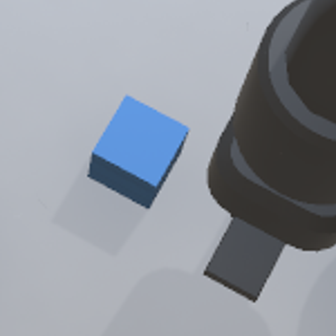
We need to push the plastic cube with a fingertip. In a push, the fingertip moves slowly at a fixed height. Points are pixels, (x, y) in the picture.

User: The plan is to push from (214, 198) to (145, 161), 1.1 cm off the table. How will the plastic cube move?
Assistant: It slides along with almost no turn.
